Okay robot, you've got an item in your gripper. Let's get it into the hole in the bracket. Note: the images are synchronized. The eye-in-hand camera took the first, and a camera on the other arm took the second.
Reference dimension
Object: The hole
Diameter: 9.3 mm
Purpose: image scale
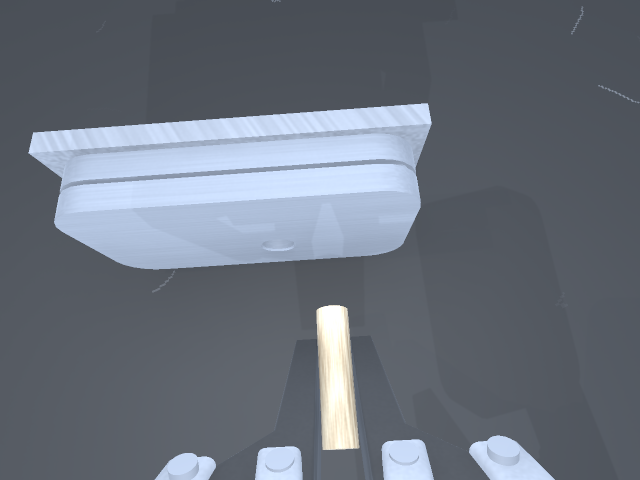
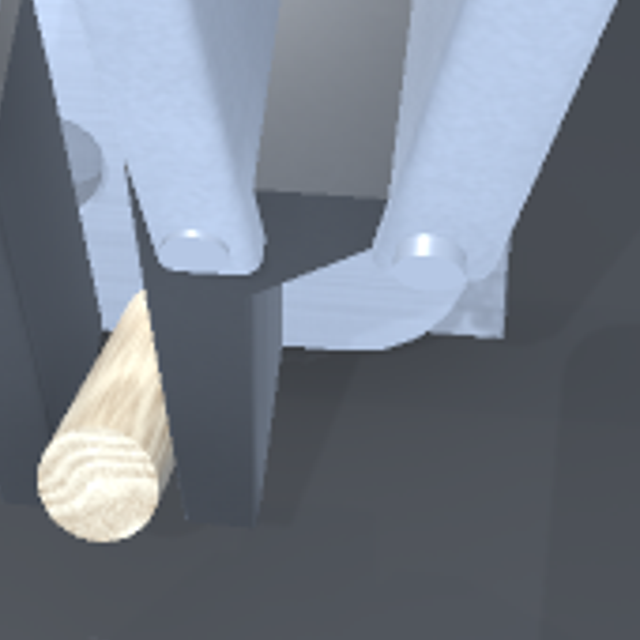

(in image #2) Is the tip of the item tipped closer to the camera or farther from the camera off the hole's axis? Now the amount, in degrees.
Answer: farther, 9 degrees
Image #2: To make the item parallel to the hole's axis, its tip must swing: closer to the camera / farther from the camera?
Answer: closer
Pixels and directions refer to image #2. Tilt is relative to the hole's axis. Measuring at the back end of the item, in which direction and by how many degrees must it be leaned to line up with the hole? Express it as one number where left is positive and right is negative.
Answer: -3°
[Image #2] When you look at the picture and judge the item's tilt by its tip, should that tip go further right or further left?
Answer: The tip should go further left.
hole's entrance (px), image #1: [278, 245]
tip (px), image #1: [331, 310]
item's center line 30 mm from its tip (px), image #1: [339, 425]
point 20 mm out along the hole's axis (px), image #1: [279, 313]
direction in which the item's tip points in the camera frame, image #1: [-0.04, -0.87, 0.49]
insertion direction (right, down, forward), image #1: [-0.05, -0.94, 0.35]
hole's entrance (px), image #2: [50, 168]
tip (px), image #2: [174, 332]
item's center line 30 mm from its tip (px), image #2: [110, 458]
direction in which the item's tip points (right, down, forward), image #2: [0.29, -0.25, 0.92]
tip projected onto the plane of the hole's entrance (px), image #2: [209, 232]
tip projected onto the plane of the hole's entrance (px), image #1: [327, 247]
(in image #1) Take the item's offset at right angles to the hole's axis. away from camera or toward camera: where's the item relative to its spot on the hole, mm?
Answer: away from camera, 4 mm
